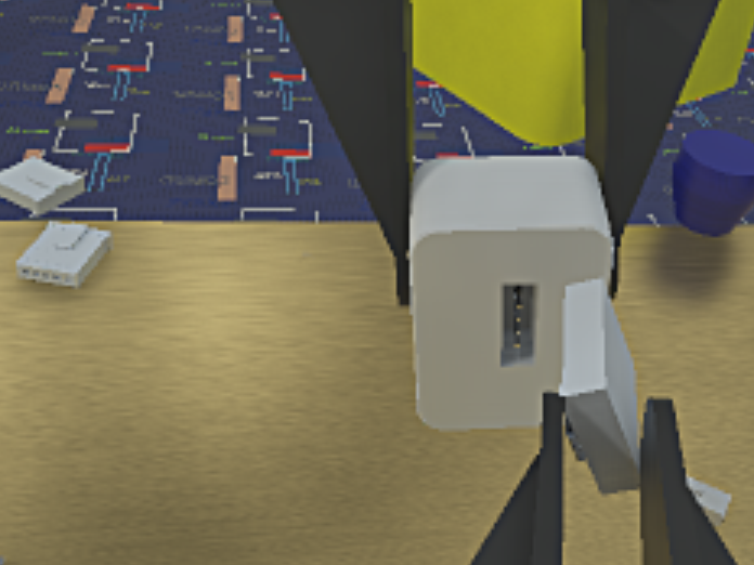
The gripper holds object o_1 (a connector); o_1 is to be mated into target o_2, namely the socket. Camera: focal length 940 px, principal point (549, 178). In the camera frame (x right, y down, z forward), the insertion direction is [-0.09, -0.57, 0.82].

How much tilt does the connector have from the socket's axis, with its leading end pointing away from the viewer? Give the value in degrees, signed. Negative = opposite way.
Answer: 2
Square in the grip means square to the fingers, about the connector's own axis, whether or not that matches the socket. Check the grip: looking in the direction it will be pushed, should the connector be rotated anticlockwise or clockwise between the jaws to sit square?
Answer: It should be rotated clockwise between the jaws.
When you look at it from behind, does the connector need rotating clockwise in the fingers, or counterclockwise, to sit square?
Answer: clockwise
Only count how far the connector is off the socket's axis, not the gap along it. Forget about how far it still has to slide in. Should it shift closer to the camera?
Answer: No
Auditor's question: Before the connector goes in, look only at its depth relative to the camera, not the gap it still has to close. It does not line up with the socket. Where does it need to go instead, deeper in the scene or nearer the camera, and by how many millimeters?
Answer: Deeper in the scene, 9.1 mm
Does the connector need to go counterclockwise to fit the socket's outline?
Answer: No
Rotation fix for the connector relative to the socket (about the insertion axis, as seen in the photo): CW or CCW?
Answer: CW
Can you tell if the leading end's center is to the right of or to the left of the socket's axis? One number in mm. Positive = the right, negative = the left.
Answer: 12.5
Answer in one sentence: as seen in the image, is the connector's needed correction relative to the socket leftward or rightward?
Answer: Its needed correction is leftward.
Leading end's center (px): (600, 325)
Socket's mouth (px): (519, 326)
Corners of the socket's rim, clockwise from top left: (502, 284), (538, 283), (534, 365), (501, 366)
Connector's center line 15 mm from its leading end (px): (602, 402)
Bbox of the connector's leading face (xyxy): [565, 276, 634, 371]
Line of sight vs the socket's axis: 44 deg
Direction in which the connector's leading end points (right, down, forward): [0.03, -0.56, 0.83]
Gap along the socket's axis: 11.8 mm
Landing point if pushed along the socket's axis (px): (590, 273)
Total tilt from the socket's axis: 7 deg
